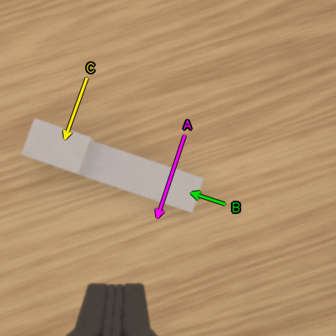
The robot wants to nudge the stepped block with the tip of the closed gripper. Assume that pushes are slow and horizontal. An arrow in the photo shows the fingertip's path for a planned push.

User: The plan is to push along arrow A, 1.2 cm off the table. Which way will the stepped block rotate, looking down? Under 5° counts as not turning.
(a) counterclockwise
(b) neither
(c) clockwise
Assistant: c
